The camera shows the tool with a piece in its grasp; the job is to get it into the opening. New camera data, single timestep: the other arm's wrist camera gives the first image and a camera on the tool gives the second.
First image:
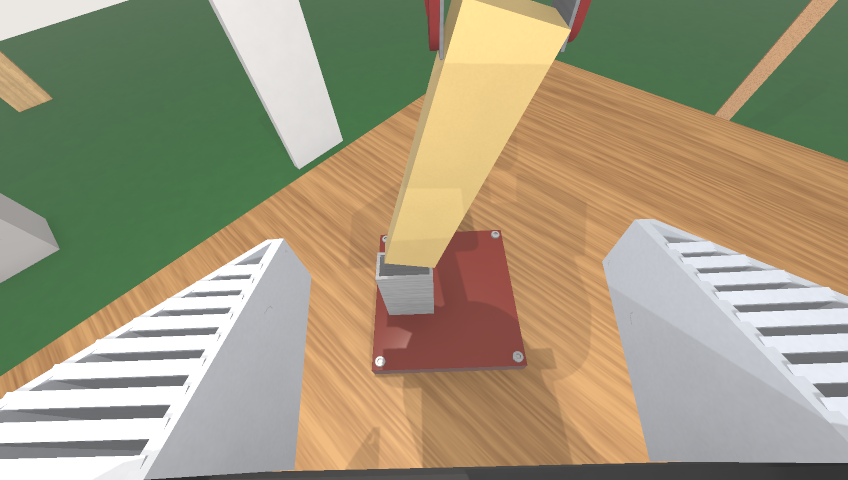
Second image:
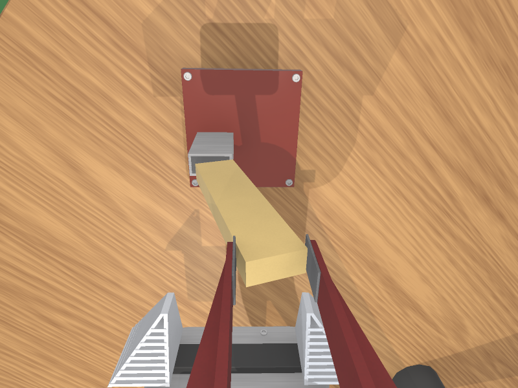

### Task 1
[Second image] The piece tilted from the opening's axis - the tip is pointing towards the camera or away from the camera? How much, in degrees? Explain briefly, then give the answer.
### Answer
Tip at [214, 169]
50 mm back along its center line: [233, 198]
If it were straight, that would be at [208, 201]
The difference has a component of 6.1 px towards the camera
At about 1.48 px/mm, that's 6.1 / 1.48 = 4.1 mm
Its tail end leans asin(4.1 / 50) = 5° that way, so its tip points away from the camera
Answer: away, 5°
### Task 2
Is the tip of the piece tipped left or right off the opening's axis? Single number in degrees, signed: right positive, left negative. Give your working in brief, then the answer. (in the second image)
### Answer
Tip at [214, 169]
50 mm back along its center line: [233, 198]
If it were straight, that would be at [208, 201]
The difference has a component of 23.0 px right
At about 1.67 px/mm, that's 23.0 / 1.67 = 13.8 mm
Its tail end leans asin(13.8 / 50) = 16° that way, so its tip points left
Answer: -16
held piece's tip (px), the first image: [409, 255]
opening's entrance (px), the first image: [404, 264]
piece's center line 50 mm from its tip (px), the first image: [434, 195]
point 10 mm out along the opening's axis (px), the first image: [402, 255]
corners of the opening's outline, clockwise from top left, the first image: [380, 255], [428, 253], [429, 274], [379, 276]
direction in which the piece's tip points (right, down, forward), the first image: [-0.25, 0.55, 0.79]
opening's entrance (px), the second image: [210, 165]
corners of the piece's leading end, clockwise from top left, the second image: [195, 163], [232, 159], [233, 175], [196, 180]
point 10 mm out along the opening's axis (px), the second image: [209, 169]
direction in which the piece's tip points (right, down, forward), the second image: [-0.33, -0.41, 0.85]
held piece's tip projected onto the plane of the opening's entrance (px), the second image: [215, 164]
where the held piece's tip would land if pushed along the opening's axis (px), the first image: [411, 264]
